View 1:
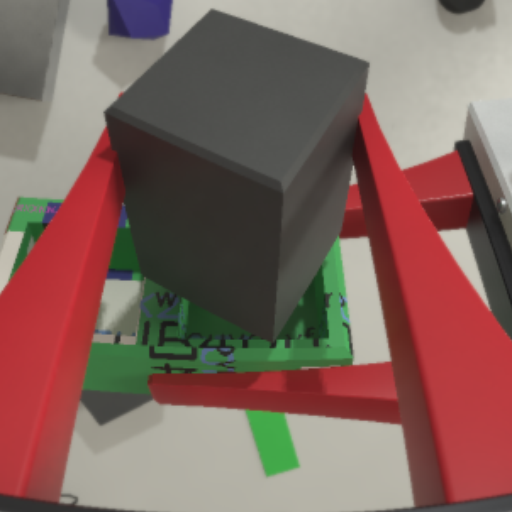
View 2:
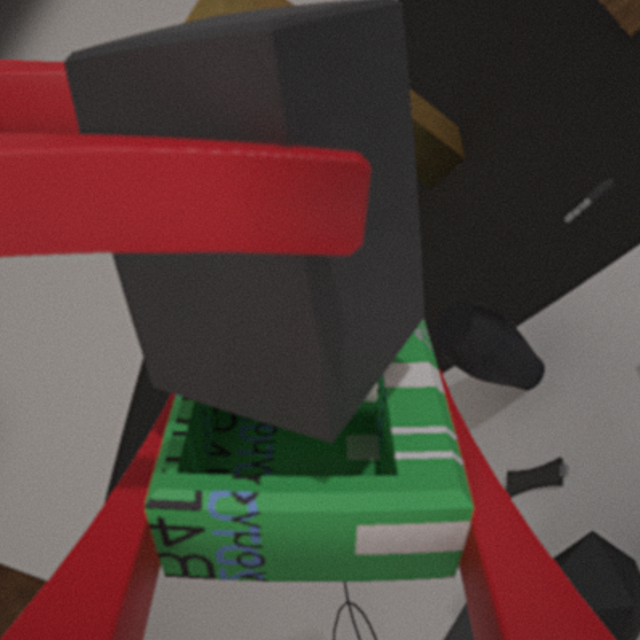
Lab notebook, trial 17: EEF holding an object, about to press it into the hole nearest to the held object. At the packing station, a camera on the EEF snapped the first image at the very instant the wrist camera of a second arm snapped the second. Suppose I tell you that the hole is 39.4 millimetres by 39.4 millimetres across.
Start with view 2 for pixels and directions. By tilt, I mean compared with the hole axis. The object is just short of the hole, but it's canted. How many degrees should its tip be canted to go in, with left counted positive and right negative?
+7°
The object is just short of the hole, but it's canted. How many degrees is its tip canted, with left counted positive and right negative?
-7°
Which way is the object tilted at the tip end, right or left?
Right
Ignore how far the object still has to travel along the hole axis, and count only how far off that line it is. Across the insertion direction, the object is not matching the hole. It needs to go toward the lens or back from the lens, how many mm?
Toward the lens, 2.6 mm.
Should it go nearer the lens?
Yes
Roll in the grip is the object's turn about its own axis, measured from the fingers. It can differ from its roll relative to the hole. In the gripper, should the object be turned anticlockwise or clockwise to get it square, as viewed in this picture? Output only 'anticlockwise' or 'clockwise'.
anticlockwise
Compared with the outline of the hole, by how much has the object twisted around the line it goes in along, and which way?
Clockwise, 30°.
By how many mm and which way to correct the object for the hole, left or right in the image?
0.8 mm left
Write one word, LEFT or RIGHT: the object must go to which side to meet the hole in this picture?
LEFT
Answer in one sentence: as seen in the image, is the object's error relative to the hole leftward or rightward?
Its error is rightward.
